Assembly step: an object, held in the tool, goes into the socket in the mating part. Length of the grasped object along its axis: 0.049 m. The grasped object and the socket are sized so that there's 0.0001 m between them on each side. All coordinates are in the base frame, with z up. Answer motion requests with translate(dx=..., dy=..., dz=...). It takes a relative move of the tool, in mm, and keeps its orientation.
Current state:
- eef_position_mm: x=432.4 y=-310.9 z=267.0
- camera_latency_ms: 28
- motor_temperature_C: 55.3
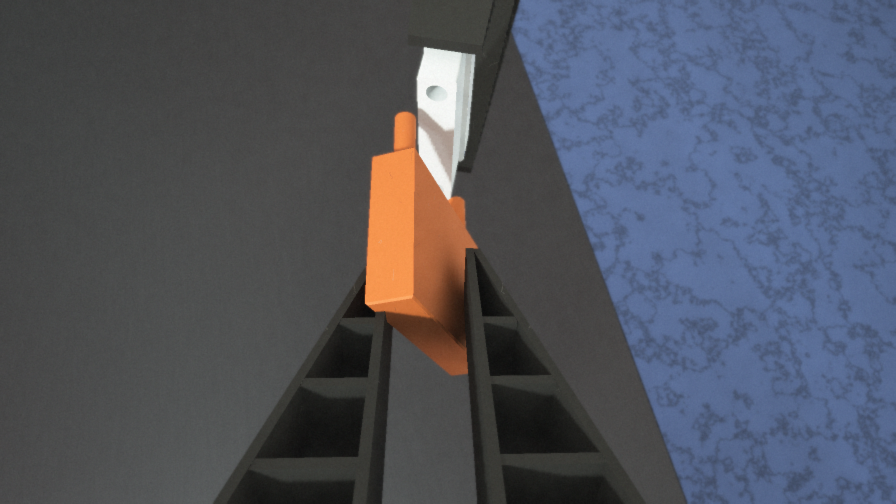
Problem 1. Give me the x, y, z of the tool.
x=432.4 y=-310.9 z=267.0
